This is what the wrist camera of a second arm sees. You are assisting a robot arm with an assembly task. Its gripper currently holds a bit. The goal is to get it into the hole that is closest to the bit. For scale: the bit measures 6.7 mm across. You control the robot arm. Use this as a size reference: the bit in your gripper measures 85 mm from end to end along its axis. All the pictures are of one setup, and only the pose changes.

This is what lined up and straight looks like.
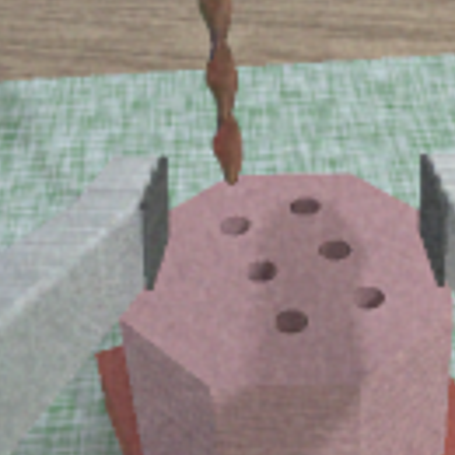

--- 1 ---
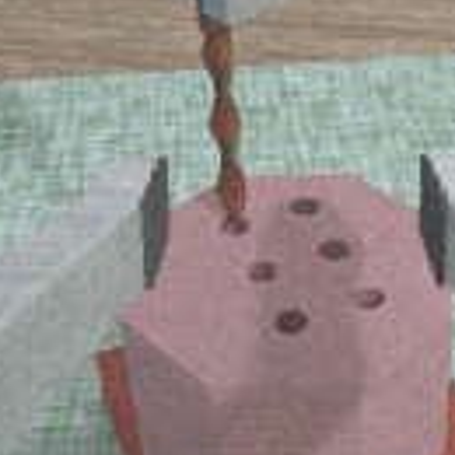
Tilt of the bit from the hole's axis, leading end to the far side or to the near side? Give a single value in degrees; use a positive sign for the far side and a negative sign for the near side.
0.1
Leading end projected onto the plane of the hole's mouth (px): (234, 225)
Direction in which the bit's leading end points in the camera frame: [0.00, 0.80, 0.60]

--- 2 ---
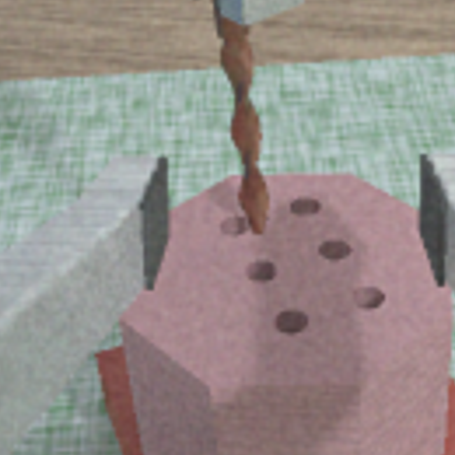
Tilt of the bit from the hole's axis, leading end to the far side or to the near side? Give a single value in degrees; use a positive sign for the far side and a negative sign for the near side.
-2.9
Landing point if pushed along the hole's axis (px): (257, 227)
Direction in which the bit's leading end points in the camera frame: [0.04, 0.83, 0.56]
